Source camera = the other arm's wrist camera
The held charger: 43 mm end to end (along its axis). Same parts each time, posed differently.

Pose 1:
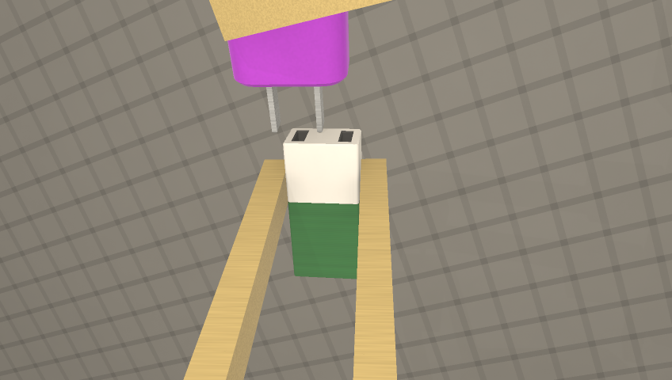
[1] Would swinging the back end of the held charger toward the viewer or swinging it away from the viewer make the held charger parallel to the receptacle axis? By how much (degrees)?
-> Away, 9°
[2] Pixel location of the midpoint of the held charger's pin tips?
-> (298, 127)
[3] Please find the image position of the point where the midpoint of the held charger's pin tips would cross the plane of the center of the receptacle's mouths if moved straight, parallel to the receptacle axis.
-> (298, 129)

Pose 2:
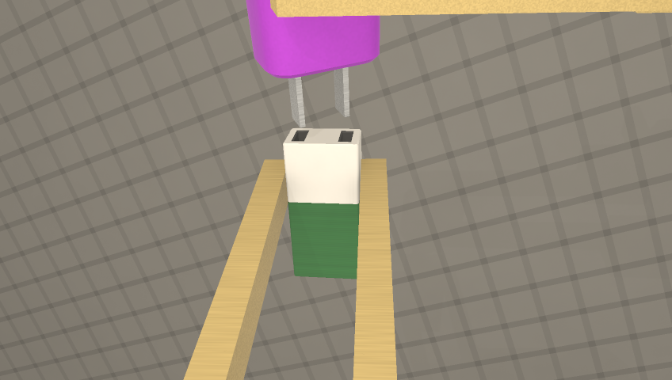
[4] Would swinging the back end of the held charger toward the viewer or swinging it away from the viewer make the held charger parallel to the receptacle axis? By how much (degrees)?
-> Away, 8°
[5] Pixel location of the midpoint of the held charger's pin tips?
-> (321, 118)
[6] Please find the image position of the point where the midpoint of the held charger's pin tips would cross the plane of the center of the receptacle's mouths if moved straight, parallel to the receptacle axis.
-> (321, 135)

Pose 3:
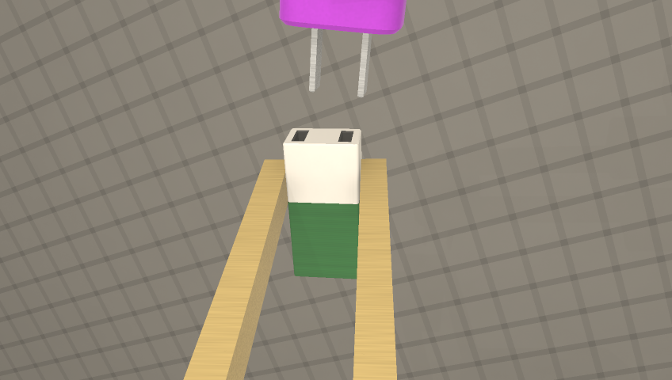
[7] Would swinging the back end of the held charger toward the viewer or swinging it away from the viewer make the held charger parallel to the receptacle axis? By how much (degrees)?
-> Toward, 1°
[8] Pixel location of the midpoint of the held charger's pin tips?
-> (338, 92)
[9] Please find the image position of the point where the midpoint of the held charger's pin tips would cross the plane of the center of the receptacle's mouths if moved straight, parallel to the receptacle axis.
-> (339, 136)

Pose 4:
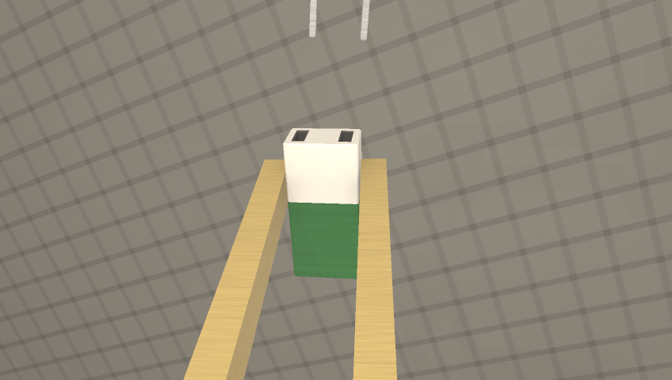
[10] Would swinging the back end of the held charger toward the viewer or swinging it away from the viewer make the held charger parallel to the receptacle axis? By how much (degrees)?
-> Toward, 5°
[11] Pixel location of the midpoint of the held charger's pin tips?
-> (337, 37)
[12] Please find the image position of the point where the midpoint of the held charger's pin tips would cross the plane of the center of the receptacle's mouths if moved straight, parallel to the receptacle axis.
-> (340, 133)
